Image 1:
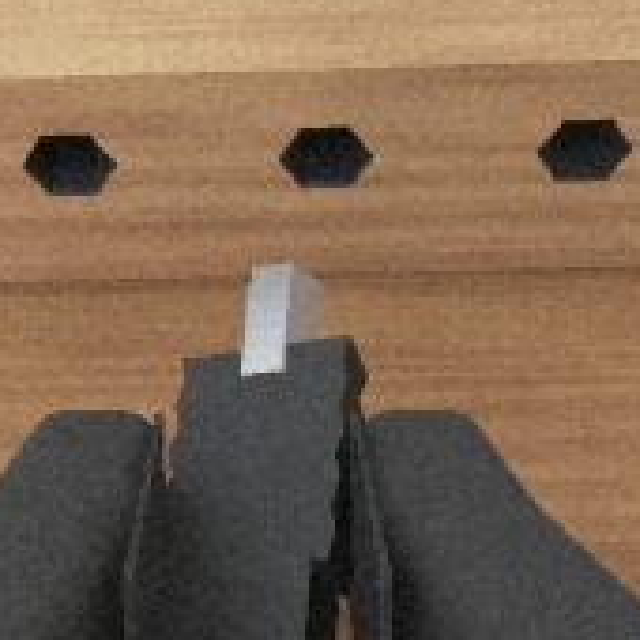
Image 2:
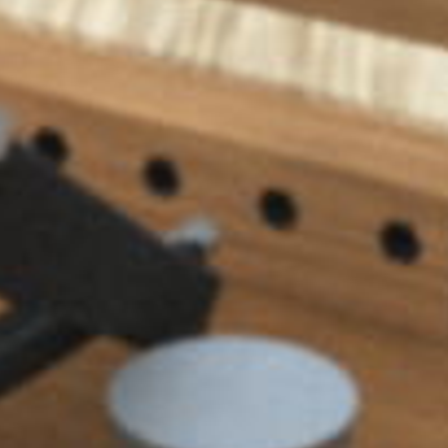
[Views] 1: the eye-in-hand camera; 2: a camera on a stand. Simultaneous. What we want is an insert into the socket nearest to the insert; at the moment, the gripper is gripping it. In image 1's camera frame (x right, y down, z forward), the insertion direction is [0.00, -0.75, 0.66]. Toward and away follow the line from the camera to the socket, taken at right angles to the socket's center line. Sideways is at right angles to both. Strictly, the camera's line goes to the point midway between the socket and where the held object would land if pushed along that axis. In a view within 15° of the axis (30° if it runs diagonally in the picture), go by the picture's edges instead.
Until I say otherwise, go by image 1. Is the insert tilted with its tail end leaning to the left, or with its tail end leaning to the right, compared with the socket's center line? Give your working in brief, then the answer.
Leading end at [283, 286]
30 mm back along its center line: [253, 570]
If it were straight, that would be at [286, 568]
The difference has a component of 34.0 px to the left
At about 12.8 px/mm, that's 34.0 / 12.8 = 2.7 mm
Its tail end leans asin(2.7 / 30) = 5° that way, so its leading end points to the right
Answer: left
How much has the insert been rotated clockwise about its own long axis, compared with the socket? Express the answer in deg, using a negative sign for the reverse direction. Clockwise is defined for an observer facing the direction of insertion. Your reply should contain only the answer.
-16
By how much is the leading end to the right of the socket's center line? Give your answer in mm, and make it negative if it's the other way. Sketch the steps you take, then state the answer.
Leading end at [283, 286], socket at [325, 158]
Gap along the axis ≈ 17.1 mm
Pushed straight in, it lands at [282, 154]
Its miss has a component of 43.7 px to the left
Scale that way ≈ 10.49 px/mm
Offset = 43.7 / 10.49 = 4.2 mm
Answer: -4.2
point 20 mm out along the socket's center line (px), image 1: [331, 314]
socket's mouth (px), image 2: [277, 209]
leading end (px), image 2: [206, 235]
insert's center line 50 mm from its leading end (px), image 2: [15, 345]
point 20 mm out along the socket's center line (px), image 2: [217, 251]
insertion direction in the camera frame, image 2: [0.54, -0.24, 0.81]
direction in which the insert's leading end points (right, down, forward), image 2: [0.61, -0.24, 0.75]
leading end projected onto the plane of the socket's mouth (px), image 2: [257, 201]
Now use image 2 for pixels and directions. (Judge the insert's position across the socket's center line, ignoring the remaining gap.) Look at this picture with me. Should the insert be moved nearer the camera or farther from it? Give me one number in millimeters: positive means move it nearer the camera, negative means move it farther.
+2.7 mm
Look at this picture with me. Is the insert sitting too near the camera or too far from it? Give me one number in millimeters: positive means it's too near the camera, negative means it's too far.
-2.7 mm
